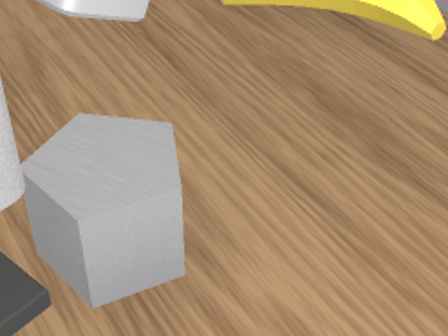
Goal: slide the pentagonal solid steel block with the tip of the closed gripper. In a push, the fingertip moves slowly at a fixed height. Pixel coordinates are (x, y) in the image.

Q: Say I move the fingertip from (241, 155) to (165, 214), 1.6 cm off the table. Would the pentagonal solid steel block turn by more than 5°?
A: Yes
